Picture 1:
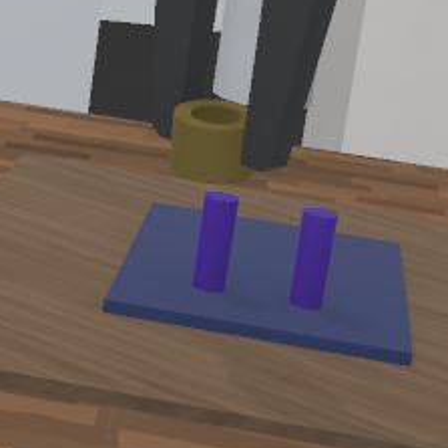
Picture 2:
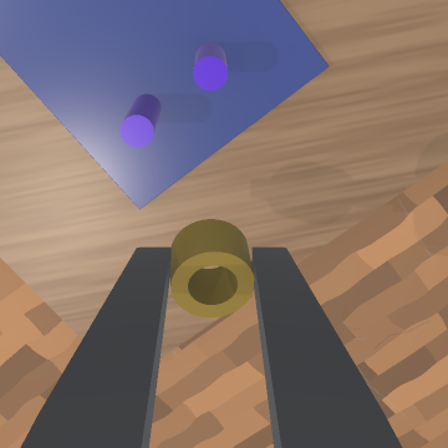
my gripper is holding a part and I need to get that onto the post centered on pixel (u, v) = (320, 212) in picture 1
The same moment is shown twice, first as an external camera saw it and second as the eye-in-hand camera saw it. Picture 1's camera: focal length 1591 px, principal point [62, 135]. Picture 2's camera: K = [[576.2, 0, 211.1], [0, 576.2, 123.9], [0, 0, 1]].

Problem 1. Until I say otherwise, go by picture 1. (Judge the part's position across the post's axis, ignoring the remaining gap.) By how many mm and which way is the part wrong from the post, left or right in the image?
24.9 mm left

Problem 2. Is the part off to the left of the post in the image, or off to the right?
It's off to the left.

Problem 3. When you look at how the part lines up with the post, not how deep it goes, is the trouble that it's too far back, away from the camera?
No

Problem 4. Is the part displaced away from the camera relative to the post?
No

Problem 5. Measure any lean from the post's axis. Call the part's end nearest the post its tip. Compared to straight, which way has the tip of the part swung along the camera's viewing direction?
Away from the camera

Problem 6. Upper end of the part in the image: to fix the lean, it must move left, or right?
right
